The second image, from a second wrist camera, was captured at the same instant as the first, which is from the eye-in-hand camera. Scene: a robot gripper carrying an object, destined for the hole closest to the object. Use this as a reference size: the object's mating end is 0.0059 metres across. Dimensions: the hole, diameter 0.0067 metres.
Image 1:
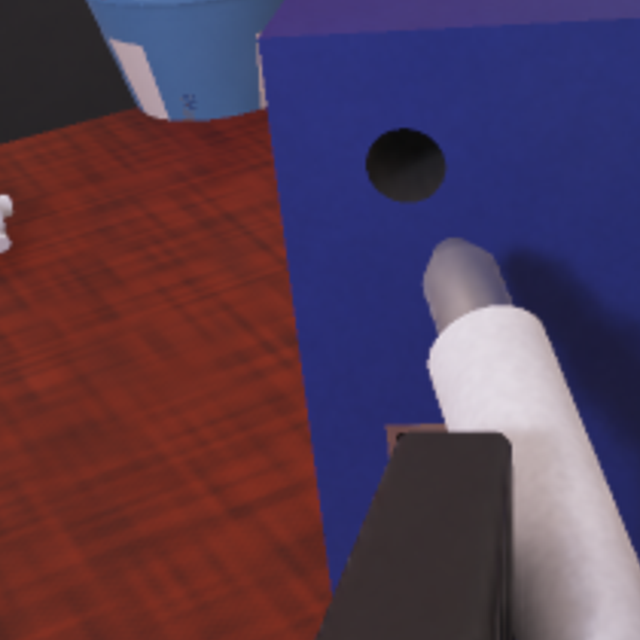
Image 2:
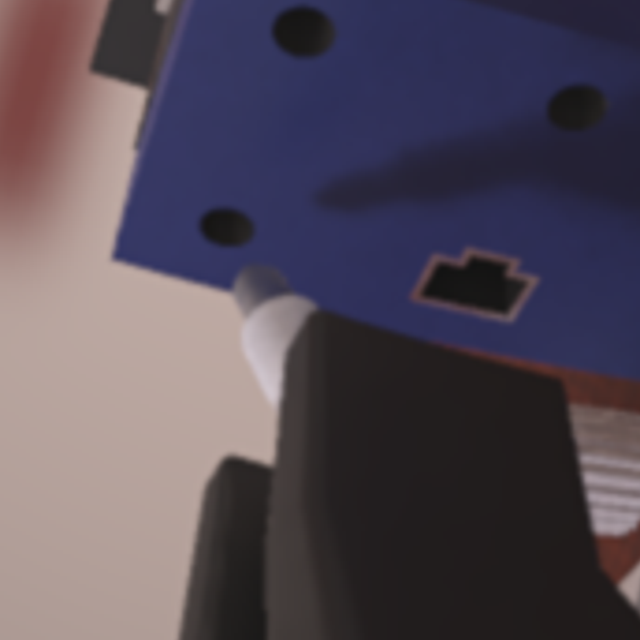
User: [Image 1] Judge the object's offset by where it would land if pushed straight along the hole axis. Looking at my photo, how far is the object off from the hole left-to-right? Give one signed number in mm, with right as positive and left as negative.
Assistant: +5.7 mm
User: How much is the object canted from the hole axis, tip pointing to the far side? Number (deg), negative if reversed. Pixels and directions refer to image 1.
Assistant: -7.3
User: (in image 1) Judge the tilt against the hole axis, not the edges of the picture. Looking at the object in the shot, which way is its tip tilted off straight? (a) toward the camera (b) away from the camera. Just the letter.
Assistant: a
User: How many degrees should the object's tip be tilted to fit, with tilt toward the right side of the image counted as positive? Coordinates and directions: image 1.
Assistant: 24.5°
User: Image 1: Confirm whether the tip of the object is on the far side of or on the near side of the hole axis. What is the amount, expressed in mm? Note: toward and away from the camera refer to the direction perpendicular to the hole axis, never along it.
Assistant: far side, 0.3 mm
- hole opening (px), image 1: (405, 165)
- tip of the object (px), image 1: (451, 251)
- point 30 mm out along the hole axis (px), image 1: (333, 346)
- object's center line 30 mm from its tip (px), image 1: (560, 552)
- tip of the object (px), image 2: (251, 274)
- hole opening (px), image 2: (227, 227)
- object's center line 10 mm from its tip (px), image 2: (279, 324)
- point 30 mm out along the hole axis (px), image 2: (198, 434)
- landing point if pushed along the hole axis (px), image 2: (259, 204)
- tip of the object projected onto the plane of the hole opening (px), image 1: (469, 191)
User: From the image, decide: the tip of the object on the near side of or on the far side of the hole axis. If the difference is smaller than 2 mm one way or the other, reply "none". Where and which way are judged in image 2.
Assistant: near side
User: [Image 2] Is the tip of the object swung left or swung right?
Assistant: It's swung left.
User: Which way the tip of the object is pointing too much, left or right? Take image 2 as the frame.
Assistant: It points too much to the left.
